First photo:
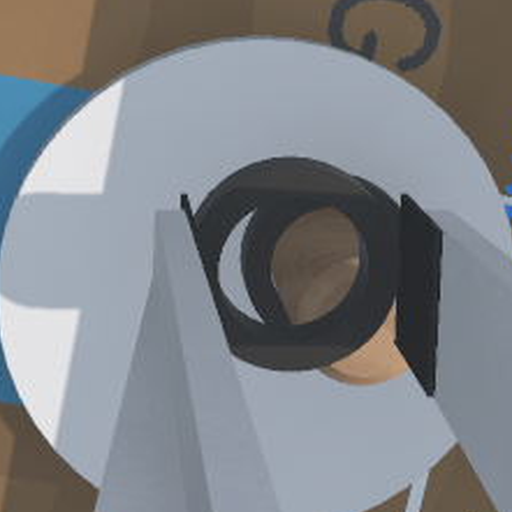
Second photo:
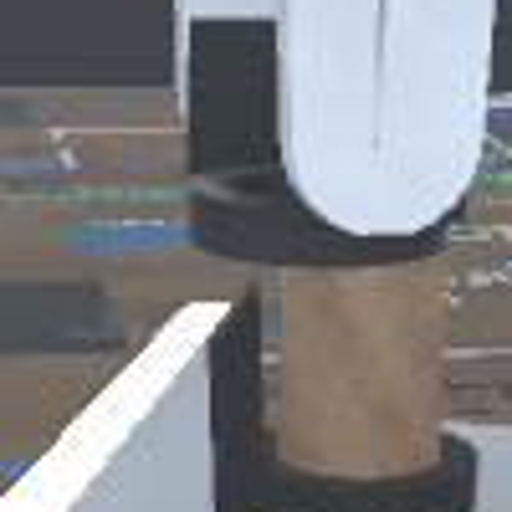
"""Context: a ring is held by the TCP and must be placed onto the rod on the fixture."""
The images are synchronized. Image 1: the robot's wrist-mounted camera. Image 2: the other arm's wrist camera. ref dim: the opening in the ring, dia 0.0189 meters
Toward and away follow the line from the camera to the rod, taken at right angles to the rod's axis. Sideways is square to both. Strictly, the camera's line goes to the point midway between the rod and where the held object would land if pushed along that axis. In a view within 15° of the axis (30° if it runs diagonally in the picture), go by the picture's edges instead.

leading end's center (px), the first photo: [287, 256]
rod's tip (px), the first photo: [367, 327]
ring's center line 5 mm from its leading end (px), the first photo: [292, 268]
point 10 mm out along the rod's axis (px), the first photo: [383, 355]
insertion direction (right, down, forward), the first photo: [0.00, -0.20, 0.98]
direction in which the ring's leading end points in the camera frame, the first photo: [0.00, -0.20, 0.98]
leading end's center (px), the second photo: [317, 241]
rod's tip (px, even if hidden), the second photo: [366, 228]
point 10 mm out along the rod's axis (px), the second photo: [370, 138]
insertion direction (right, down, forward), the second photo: [-0.05, 0.99, 0.15]
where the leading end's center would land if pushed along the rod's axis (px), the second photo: [317, 252]
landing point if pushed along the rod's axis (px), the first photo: [285, 254]
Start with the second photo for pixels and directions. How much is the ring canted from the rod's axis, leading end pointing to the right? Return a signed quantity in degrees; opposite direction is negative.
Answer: 0
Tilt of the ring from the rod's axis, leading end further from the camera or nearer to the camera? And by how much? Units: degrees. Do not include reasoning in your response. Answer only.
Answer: 0 deg
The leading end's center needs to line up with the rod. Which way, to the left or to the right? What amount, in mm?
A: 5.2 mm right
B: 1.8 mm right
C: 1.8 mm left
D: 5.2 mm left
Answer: A
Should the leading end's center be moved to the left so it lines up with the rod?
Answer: no
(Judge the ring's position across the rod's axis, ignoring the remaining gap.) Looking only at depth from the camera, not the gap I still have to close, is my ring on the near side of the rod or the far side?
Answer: It's on the near side.
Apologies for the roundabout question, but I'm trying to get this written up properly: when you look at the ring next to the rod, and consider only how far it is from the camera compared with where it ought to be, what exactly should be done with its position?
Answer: Move it farther from the camera
